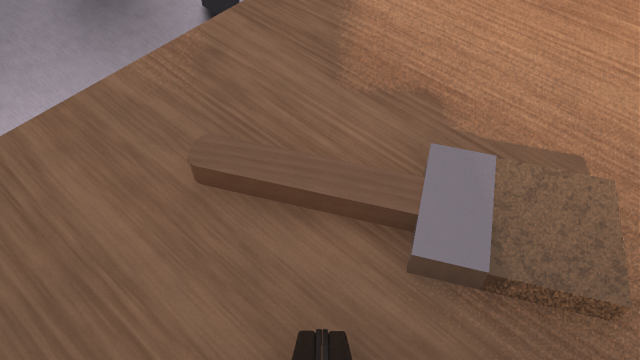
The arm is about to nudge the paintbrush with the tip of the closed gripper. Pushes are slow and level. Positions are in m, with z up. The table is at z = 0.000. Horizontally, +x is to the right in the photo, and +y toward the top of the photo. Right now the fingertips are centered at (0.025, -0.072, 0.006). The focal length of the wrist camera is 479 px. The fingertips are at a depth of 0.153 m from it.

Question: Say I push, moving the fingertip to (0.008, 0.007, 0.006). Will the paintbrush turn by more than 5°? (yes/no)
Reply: yes

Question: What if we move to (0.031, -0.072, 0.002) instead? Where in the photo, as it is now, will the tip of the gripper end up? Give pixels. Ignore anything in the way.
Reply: (342, 345)

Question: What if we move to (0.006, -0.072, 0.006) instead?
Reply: (262, 342)

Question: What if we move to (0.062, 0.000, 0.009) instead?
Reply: (413, 163)
